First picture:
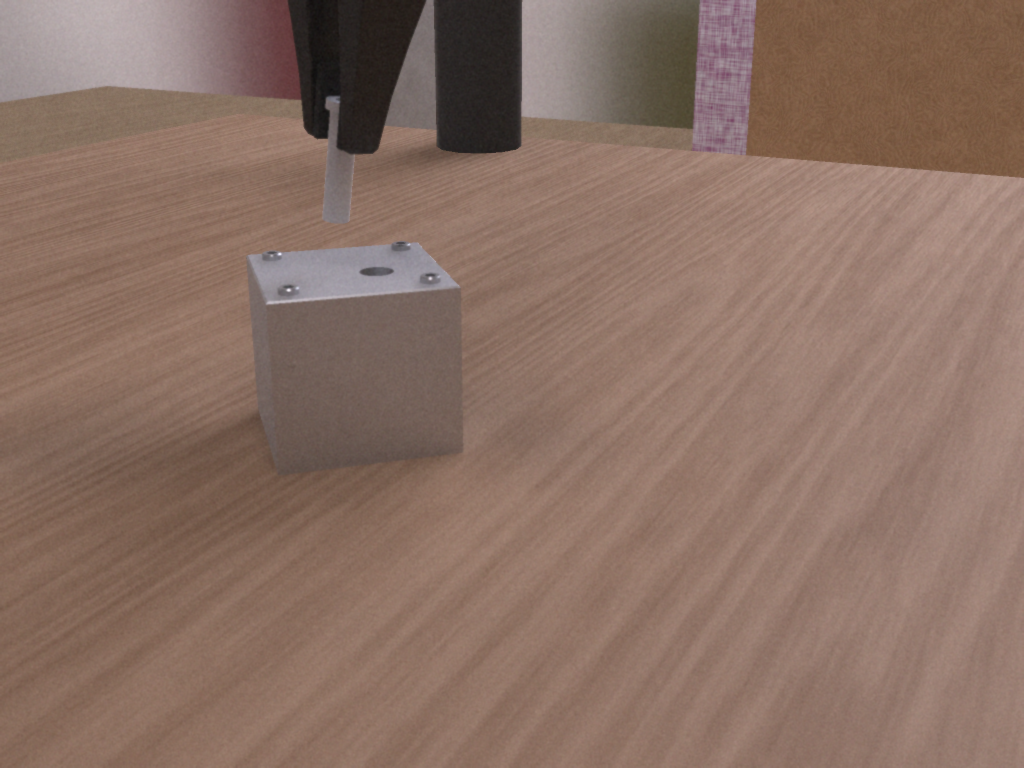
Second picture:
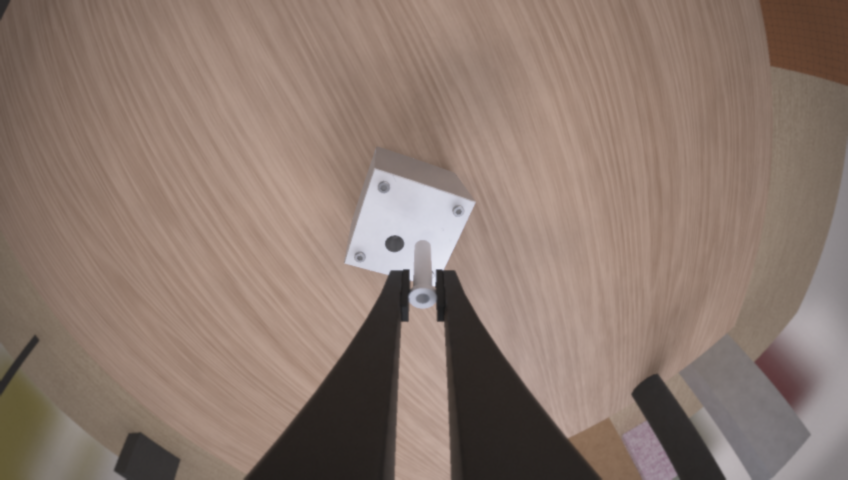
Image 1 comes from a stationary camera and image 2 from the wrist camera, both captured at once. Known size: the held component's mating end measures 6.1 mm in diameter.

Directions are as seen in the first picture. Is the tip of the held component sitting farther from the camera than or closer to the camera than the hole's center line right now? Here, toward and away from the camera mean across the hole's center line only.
farther
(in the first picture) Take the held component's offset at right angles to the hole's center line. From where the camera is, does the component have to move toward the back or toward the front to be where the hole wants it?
front
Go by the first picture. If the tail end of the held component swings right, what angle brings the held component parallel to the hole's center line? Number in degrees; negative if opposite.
-7
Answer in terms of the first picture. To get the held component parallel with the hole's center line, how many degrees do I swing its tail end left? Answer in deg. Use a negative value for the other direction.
7
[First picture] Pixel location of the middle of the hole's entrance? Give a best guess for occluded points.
[376, 271]
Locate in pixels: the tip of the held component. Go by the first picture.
[335, 219]
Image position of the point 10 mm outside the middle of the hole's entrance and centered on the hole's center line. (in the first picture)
[374, 228]
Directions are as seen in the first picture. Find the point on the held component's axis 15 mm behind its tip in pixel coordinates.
[340, 154]
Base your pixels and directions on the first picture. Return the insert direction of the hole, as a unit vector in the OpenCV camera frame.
[0.00, 0.94, 0.35]
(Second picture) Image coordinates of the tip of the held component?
[422, 246]
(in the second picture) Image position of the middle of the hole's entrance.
[394, 243]
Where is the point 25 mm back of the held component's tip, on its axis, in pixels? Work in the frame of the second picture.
[422, 293]
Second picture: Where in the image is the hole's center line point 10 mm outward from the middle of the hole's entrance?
[395, 257]
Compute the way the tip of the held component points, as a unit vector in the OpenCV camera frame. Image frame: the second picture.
[0.00, -0.51, 0.86]
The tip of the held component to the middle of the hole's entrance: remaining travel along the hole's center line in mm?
10.8 mm
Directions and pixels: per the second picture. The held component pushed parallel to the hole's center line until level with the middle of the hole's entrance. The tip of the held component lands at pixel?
[419, 233]
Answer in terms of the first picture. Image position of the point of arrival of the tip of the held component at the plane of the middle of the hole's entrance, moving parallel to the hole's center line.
[338, 265]
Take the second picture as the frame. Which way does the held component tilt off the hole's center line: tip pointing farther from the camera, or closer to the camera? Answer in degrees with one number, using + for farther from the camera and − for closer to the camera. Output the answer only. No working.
-4
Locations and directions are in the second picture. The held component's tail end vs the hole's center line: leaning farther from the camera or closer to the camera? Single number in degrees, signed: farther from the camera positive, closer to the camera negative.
4
